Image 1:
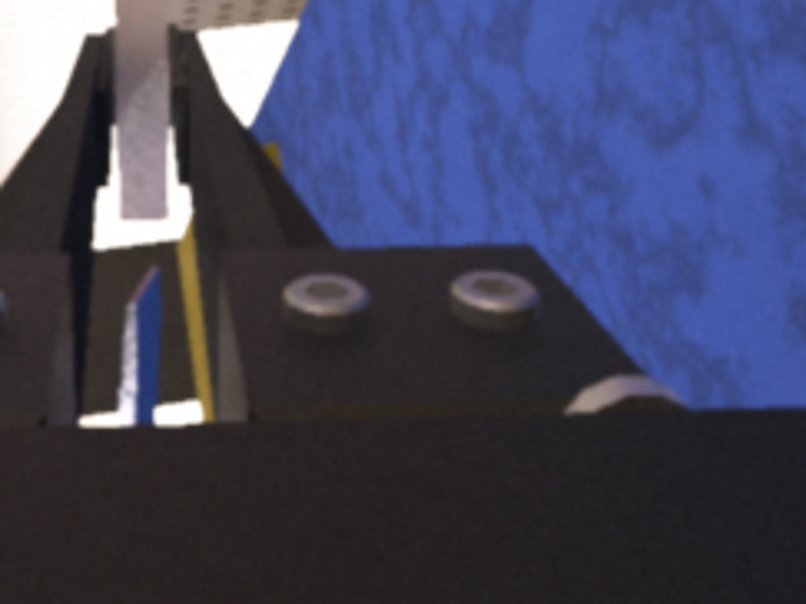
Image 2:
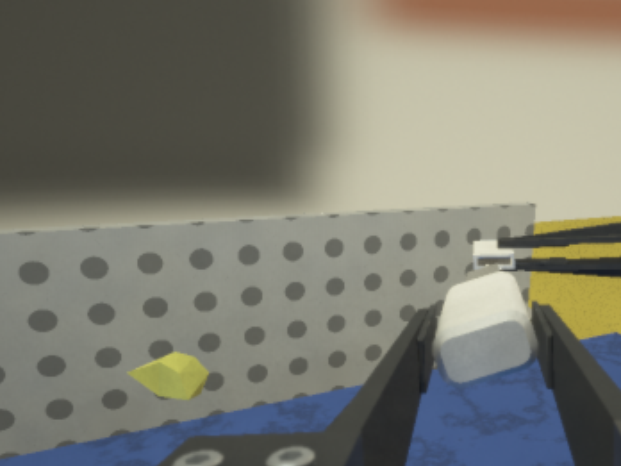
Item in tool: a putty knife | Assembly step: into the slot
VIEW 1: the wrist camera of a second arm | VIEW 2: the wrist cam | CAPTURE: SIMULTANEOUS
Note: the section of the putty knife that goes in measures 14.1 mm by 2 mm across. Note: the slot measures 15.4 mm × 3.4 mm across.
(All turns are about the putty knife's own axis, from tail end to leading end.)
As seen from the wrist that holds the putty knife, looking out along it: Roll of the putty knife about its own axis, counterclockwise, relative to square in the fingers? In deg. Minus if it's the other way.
+16
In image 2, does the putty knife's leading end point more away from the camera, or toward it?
away
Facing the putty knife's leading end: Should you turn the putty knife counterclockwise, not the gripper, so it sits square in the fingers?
yes
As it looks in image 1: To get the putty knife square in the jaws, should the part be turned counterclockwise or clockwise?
counterclockwise
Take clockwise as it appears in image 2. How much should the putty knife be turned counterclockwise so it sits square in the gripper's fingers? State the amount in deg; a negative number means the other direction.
-16
